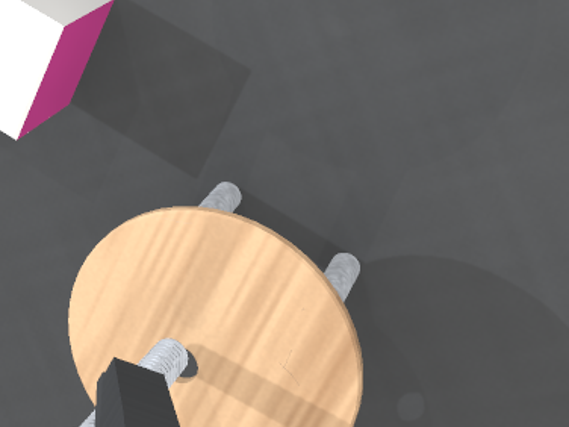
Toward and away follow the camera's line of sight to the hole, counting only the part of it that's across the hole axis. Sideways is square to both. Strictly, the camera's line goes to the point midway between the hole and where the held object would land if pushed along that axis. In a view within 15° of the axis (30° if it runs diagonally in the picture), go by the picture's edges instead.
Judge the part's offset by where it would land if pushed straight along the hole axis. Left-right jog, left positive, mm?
-2 mm

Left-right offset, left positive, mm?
2 mm

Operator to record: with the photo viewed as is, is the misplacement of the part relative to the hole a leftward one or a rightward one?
Leftward

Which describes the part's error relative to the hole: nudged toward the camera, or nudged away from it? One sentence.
It's nudged toward the camera.

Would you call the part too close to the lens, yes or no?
Yes

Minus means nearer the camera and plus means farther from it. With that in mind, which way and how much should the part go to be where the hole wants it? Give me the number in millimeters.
+3 mm

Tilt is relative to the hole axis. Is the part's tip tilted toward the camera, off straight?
No.

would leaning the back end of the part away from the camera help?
yes
